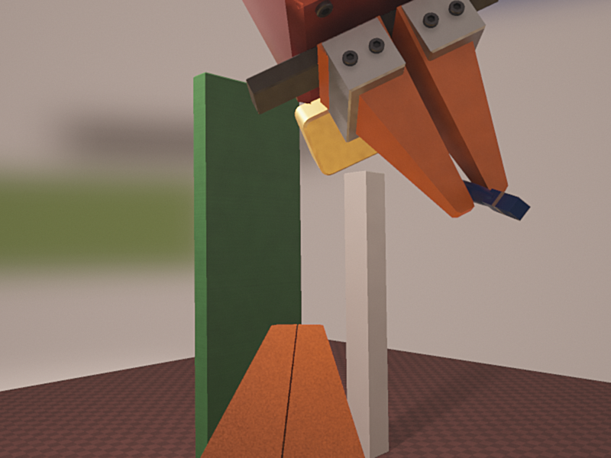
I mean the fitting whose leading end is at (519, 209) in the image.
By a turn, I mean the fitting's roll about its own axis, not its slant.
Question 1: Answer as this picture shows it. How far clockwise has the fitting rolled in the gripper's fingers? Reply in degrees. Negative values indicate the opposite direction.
-30
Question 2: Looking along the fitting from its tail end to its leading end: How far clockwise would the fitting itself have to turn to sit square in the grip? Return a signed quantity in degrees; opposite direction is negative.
-30
